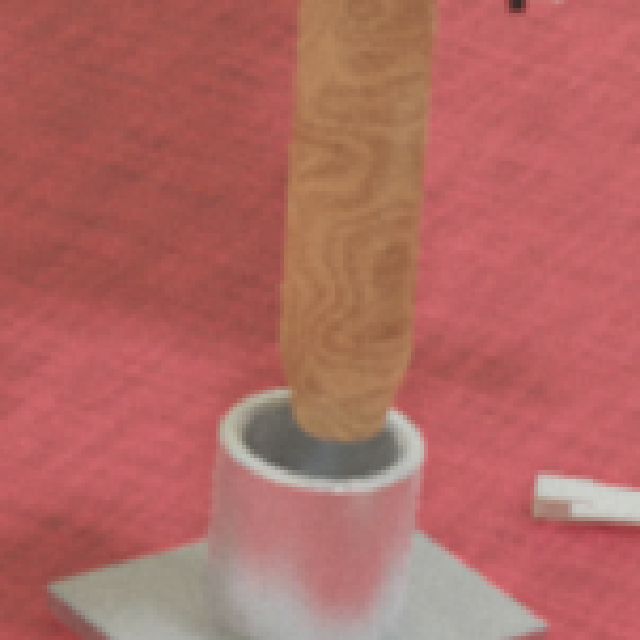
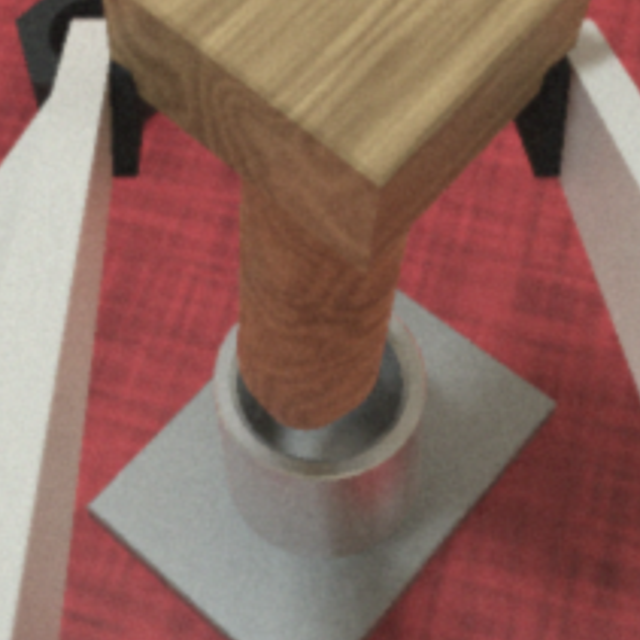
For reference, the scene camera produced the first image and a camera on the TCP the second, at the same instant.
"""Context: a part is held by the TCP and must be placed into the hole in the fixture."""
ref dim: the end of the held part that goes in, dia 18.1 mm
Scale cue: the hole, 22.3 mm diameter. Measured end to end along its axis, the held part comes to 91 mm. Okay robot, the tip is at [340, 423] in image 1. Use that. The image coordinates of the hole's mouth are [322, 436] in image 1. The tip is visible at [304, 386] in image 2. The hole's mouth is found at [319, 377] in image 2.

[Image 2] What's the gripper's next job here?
Tilt the part's top 4 degrees left and 5 degrees to the far side, pivoting on its tip. Move the part 0.2 cm right and 0.2 cm to the far side. Then push it straight in.
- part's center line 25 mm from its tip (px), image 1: [351, 252]
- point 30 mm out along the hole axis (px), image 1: [347, 241]
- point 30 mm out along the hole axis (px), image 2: [315, 256]
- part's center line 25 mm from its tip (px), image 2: [314, 304]
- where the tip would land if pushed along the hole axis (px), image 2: [305, 391]
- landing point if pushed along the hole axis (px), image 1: [338, 432]
